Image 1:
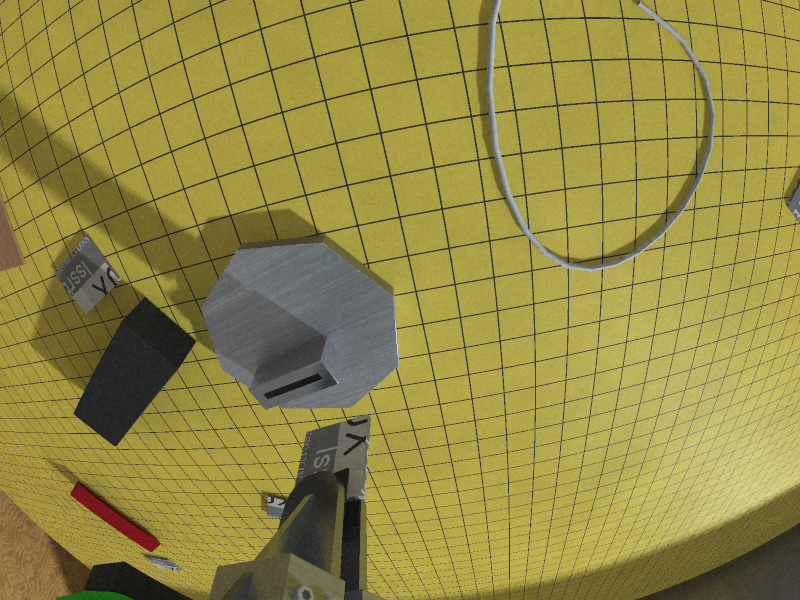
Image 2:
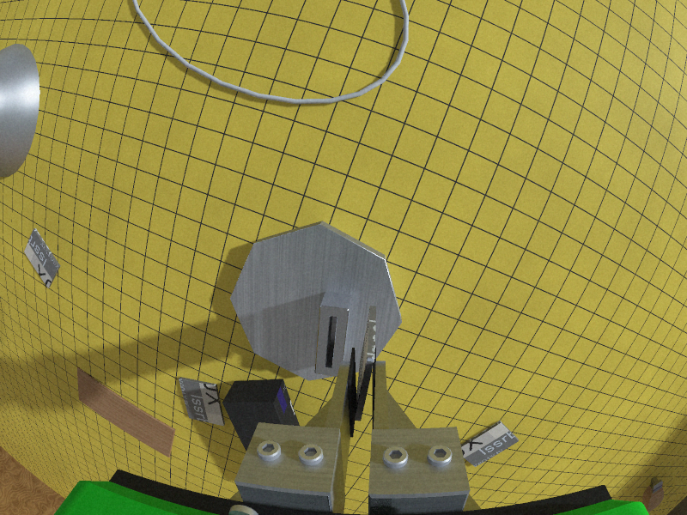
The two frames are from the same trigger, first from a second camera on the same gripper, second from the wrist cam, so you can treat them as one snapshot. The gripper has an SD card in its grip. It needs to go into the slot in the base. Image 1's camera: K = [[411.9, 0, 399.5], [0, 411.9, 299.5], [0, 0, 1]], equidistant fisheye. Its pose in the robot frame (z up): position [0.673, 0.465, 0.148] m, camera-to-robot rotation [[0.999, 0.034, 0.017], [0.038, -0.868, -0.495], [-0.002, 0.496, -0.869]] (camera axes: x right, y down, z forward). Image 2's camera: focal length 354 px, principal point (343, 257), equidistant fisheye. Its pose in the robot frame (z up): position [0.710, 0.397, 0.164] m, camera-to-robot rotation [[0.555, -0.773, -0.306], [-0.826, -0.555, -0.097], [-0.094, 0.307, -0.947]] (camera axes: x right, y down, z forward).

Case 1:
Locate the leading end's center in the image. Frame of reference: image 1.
(337, 424)
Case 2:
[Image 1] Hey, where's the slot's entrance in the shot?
(291, 387)
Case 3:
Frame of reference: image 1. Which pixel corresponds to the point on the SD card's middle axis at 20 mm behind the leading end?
(330, 472)
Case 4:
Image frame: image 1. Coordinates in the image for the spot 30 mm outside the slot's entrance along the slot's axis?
(271, 452)
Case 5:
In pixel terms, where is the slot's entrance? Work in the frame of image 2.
(330, 343)
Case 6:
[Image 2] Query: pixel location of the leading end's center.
(367, 335)
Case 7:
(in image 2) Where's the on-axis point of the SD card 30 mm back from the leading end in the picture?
(364, 387)
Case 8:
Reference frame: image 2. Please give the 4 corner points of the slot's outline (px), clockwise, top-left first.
(329, 316), (336, 317), (331, 368), (325, 367)
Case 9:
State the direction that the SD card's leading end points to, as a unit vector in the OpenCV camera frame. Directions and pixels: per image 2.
[0.09, -0.31, 0.95]
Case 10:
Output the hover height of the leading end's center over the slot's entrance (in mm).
10.8 mm
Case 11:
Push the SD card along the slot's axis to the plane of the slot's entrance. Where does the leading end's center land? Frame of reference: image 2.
(368, 321)
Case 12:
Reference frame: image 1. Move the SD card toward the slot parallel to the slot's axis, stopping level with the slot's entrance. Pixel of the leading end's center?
(341, 403)
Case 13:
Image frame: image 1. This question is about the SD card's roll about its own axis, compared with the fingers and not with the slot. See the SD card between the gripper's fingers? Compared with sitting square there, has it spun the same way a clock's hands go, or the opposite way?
It has spun the same way as a clock's hands, by 10°.
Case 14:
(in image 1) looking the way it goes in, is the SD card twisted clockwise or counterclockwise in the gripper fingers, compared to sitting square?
clockwise
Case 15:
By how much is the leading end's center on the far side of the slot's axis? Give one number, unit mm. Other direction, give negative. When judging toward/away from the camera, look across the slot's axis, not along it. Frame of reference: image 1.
1.5
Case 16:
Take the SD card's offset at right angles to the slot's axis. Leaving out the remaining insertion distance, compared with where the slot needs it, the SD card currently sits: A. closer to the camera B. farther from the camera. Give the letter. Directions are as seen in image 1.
B
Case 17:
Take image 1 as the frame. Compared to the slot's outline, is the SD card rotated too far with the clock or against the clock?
with
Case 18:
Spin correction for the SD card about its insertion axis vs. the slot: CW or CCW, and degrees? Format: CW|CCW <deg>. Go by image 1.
CCW 2
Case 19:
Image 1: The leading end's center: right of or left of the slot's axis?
Right
